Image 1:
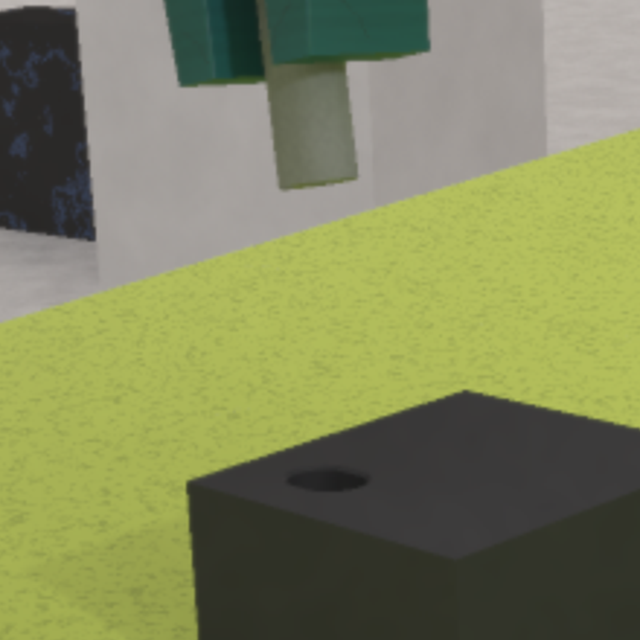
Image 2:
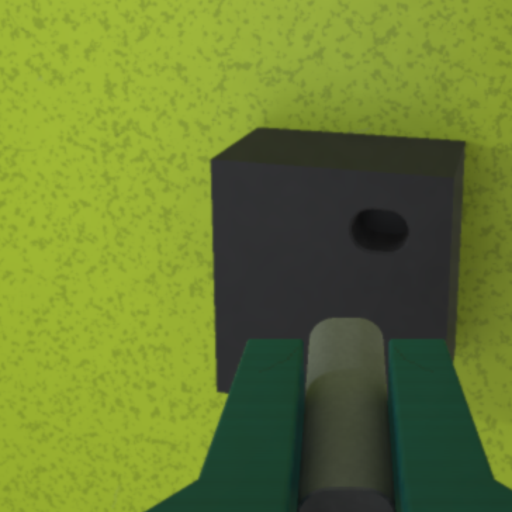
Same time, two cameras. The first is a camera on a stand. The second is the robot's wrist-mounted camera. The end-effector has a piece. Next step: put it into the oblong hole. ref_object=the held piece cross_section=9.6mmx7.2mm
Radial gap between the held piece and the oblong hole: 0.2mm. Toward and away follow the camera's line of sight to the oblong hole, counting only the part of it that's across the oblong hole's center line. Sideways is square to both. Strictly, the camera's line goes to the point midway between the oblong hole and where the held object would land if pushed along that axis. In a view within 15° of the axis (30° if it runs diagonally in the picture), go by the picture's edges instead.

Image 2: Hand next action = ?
Tilt the piece's rear end 14° left, pivoting on its tip. Shift the piece 2.5 mm left and 2.0 mm towards the camera. Then slide it straight in.
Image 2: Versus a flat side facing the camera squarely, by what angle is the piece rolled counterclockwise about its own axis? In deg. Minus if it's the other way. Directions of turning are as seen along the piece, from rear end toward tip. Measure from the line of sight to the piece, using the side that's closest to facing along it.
0
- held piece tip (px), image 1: (318, 184)
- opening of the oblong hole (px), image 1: (326, 478)
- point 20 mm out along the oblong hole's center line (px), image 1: (316, 305)
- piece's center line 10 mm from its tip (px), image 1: (307, 92)
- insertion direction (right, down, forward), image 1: [0.07, 0.94, 0.33]
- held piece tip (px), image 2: (346, 340)
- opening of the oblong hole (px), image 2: (379, 231)
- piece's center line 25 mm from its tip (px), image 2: (346, 490)
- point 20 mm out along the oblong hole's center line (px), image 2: (355, 279)
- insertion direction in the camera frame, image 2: [0.22, -0.21, 0.95]
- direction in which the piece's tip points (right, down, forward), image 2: [0.00, -0.33, 0.94]
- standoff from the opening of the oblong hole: 32.7 mm
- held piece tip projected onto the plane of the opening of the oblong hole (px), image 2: (388, 247)
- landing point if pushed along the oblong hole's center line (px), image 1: (335, 469)
